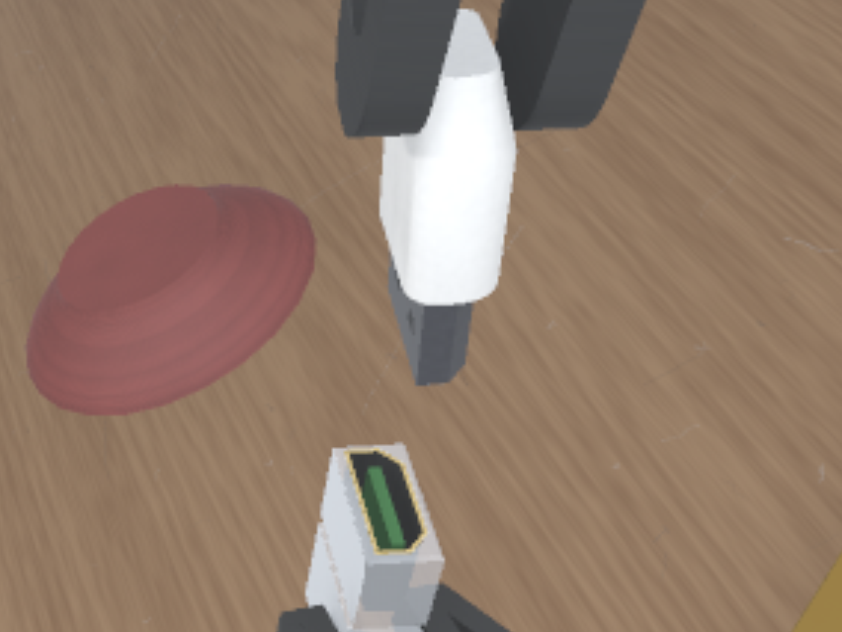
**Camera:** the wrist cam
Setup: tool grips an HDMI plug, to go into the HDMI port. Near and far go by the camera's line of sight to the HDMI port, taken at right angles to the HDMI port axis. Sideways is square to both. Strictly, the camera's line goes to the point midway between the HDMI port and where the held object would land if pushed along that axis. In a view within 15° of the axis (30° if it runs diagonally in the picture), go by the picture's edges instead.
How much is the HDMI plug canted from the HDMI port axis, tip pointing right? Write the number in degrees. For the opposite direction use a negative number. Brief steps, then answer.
Tip at (427, 334)
20 mm back along its center line: (447, 132)
If it were straight, that would be at (475, 130)
The difference has a component of 26.2 px left
At about 13.21 px/mm, that's 26.2 / 13.21 = 2.0 mm
Its rear end leans asin(2.0 / 20) = 6° that way, so its tip points right
Answer: 6
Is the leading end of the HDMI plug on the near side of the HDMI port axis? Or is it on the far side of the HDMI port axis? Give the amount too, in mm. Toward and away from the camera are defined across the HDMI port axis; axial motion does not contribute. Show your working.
Tip at (427, 334), HDMI port at (387, 499)
Gap along the axis ≈ 22.6 mm
Pushed straight in, it lands at (384, 515)
Its miss has a component of 16.2 px to the near side
Scale that way ≈ 6.81 px/mm
Offset = 16.2 / 6.81 = 2.4 mm
Answer: 2.4 mm to the near side
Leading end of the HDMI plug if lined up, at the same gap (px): (429, 318)
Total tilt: 6°
